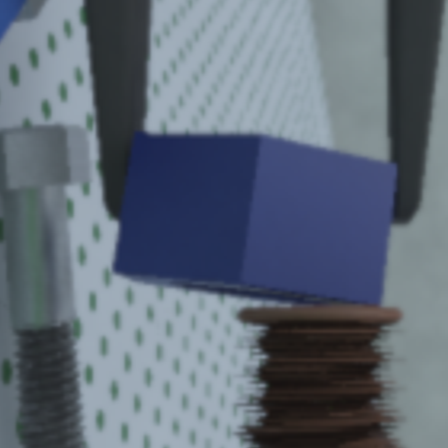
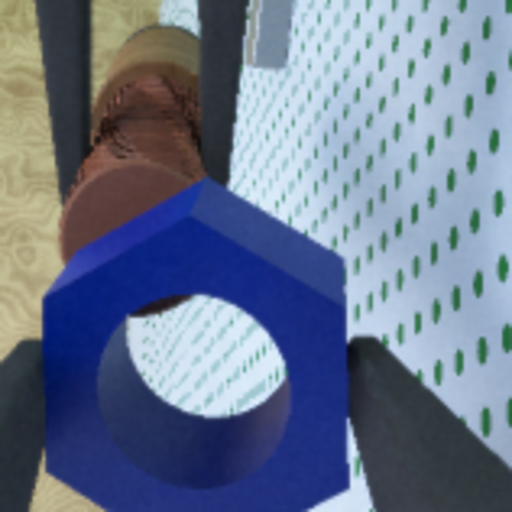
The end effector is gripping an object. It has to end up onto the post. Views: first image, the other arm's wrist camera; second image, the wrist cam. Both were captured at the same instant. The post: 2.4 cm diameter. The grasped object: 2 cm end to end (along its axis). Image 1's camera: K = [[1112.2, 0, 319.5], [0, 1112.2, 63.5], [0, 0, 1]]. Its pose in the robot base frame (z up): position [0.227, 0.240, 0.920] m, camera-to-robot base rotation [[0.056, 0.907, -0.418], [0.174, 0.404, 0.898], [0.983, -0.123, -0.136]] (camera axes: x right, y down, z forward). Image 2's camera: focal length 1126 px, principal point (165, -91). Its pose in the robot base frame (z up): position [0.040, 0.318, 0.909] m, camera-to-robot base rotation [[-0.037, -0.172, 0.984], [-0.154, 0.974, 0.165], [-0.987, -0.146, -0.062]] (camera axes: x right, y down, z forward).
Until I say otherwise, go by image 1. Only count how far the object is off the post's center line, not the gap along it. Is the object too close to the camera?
No.
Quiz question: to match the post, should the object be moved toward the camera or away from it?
Toward it
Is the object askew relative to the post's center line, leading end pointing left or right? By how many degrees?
7° left
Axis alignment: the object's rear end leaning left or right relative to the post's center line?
Right
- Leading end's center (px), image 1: (250, 294)
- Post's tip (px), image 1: (319, 308)
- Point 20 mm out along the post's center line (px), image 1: (319, 165)
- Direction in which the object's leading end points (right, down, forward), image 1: [-0.12, 0.96, -0.25]
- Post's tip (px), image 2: (137, 239)
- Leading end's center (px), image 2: (210, 331)
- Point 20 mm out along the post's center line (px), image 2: (129, 285)
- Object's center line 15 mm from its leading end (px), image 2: (197, 374)
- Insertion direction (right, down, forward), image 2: [0.02, 0.00, 1.00]
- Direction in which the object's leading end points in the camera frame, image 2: [0.15, 0.00, 0.99]
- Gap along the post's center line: 3 mm
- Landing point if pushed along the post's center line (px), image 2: (209, 324)
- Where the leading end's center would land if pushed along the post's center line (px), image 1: (250, 311)
